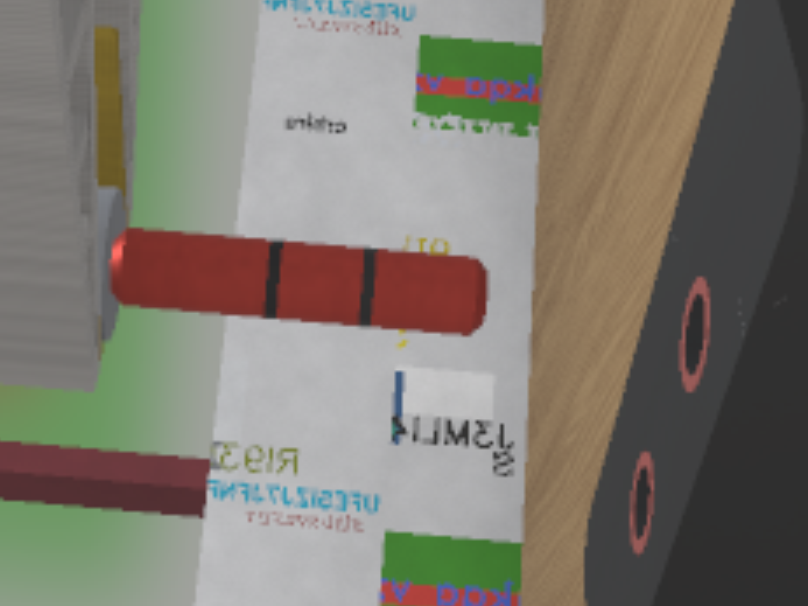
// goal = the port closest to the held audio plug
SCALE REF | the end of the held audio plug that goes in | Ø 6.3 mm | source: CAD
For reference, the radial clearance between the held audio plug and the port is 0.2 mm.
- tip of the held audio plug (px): [484, 297]
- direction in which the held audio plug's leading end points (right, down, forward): [1.00, 0.09, -0.02]
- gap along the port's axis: 17.4 mm
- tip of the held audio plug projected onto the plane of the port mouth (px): [701, 316]
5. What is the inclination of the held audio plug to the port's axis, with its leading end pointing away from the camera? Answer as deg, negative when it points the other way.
0
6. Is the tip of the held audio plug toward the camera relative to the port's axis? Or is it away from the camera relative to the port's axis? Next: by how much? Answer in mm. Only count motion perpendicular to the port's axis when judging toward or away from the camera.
1.4 mm toward
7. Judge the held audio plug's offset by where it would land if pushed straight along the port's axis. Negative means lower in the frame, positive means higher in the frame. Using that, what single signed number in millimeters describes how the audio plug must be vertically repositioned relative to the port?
-1.5 mm
